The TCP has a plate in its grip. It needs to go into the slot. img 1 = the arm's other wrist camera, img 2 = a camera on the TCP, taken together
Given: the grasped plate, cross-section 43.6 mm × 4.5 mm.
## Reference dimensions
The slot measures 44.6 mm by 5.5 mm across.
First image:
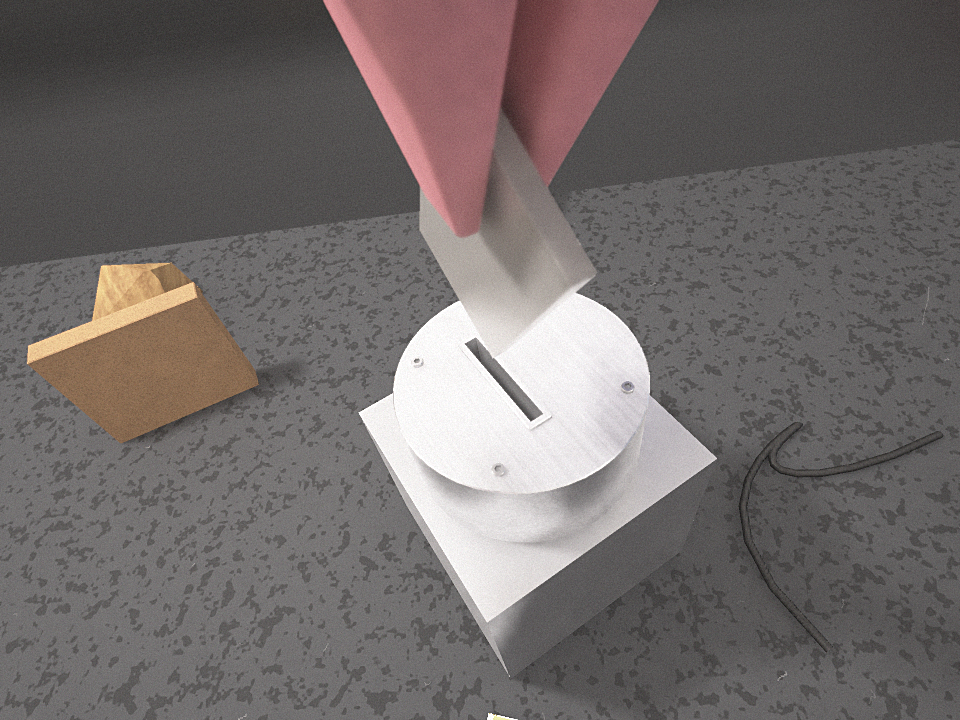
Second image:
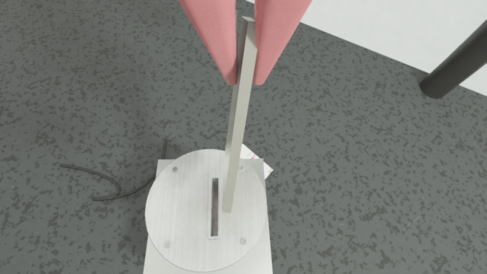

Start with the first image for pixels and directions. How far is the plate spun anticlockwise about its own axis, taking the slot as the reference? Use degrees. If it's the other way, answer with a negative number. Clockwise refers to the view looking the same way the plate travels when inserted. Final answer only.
-3
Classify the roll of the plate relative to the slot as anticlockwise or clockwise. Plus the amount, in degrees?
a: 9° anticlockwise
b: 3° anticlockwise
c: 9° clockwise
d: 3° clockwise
d
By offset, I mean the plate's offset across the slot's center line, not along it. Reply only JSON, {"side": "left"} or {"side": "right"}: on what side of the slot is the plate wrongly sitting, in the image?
{"side": "left"}
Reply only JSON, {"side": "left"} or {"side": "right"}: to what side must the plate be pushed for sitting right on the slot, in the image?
{"side": "right"}
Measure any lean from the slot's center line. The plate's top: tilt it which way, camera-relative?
Away from the camera.
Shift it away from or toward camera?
Away
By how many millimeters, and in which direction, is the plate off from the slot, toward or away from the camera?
5.2 mm toward the camera
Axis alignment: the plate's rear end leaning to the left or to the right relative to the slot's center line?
Right
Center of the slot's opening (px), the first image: (501,376)
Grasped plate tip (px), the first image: (462,290)
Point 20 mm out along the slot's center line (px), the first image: (496,341)
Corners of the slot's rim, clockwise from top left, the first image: (464,343), (476,337), (543,413), (530,421)
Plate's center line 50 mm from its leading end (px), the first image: (480,236)
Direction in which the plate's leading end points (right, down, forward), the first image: [-0.11, 0.11, 0.99]
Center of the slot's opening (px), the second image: (214,205)
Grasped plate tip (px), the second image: (226,184)
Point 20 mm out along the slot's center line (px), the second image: (213,199)
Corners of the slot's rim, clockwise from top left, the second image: (211,177), (218,177), (218,236), (210,236)
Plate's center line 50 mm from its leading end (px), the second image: (237,106)
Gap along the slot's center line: 51.8 mm
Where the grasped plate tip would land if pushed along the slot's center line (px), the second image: (226,203)
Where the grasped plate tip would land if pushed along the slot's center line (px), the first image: (483,391)
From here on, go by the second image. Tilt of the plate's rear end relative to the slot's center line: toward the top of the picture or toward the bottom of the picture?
Up
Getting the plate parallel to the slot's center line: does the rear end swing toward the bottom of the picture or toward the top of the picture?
Down
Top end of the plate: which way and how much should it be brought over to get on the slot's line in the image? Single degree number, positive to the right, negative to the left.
-5°
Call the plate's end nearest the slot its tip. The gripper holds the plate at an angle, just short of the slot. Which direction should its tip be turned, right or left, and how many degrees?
Right, 5 degrees
